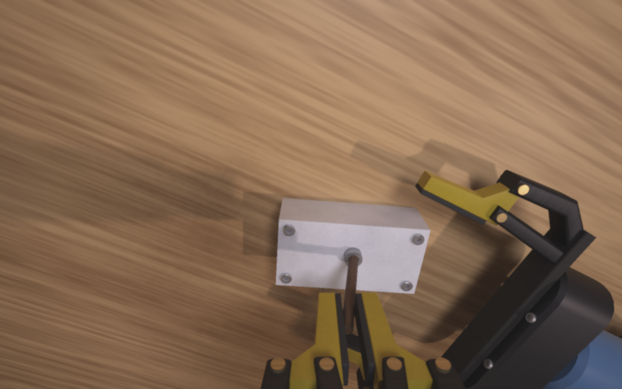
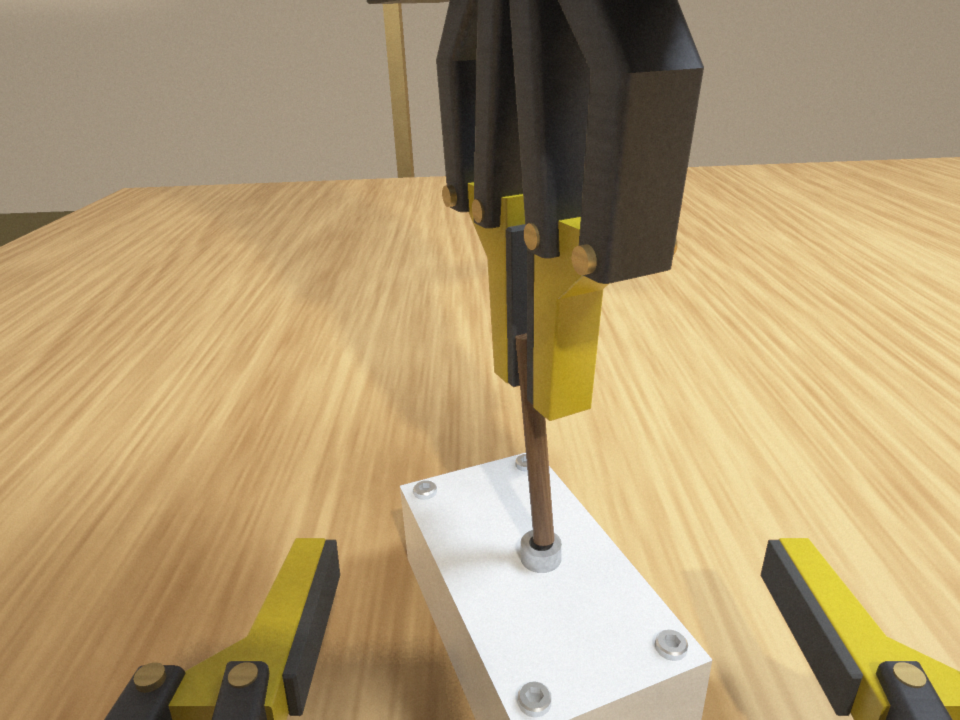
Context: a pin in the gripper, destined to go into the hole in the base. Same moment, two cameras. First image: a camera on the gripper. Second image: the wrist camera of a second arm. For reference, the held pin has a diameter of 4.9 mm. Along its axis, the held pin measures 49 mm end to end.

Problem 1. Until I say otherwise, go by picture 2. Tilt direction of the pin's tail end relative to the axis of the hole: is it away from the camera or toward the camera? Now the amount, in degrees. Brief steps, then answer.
If it were straight, the pin would be seen about 48° from end-on
It's seen about 56° from end-on
Its tail end leans 56 - 48 = 8° away from the camera, so its tip points toward the camera
Answer: away, 8 degrees
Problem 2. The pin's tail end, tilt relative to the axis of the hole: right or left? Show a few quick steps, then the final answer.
Tip at [544, 539]
30 mm back along its center line: [534, 419]
If it were straight, that would be at [545, 428]
The difference has a component of 11.7 px left
At about 4.76 px/mm, that's 11.7 / 4.76 = 2.5 mm
Its tail end leans asin(2.5 / 30) = 5° that way, so its tip points right
Answer: left
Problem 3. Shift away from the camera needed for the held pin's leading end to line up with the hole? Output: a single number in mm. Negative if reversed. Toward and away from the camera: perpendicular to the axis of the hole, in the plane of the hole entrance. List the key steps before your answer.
Picture 2: tip at [544, 539], hole at [541, 542]
Picture 1: tip at [353, 259], hole at [353, 259]
Let g be the gap along the axis, d the offset away from picture 2's camera, and s the offset to the right in picture 2
s ≈ 0.7 mm
In picture 2 it looks 0.7 mm out along the axis: 0.74 g + 0.67 d = 0.7
In picture 1 it looks -0.3 mm out along the axis: 0.57 g - 0.57 d - 0.59 s = -0.3
Solving: g = 0.6 mm, d = 0.4 mm
Answer: -0.4
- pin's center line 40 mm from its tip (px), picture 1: [348, 313]
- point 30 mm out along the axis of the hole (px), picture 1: [361, 299]
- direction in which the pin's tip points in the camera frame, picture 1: [0.17, -0.40, 0.90]
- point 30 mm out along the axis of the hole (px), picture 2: [542, 432]
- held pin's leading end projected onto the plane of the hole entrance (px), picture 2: [544, 541]
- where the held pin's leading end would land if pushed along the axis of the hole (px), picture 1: [353, 258]
